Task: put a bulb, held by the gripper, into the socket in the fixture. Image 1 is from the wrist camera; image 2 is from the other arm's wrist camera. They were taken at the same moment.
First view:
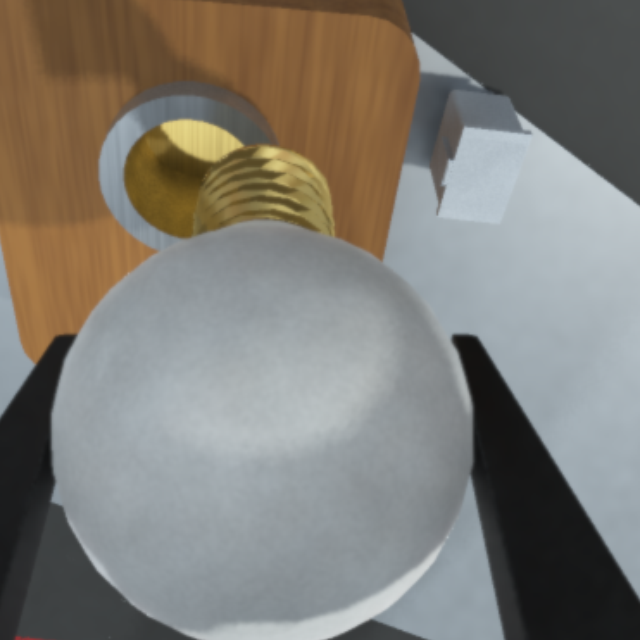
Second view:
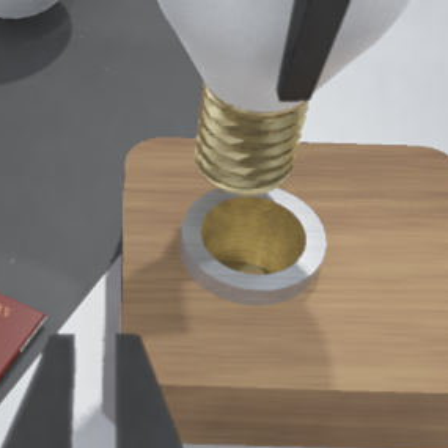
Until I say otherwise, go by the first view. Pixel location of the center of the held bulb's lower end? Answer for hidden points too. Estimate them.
(263, 202)
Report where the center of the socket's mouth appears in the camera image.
(191, 183)
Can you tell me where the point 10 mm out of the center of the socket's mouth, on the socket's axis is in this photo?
(187, 210)
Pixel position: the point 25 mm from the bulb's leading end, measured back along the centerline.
(263, 281)
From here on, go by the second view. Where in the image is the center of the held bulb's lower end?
(242, 163)
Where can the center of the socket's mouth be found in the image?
(253, 234)
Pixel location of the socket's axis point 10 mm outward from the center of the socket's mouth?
(260, 206)
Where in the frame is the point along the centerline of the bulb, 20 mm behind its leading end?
(255, 98)
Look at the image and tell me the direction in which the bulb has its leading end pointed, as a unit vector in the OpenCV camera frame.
[-0.02, 0.57, 0.82]
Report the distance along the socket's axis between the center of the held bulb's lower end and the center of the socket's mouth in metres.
0.0105 m
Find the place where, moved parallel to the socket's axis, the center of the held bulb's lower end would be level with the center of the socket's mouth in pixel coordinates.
(236, 193)
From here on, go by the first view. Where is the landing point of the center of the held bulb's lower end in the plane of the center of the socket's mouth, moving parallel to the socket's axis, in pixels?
(264, 173)
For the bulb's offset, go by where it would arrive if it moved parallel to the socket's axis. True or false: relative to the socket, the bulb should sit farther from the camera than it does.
True
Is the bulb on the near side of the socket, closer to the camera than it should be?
Yes
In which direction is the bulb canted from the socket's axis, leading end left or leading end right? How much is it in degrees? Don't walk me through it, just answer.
1 deg left
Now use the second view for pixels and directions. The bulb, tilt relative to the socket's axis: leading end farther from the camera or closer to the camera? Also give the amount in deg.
1 deg closer
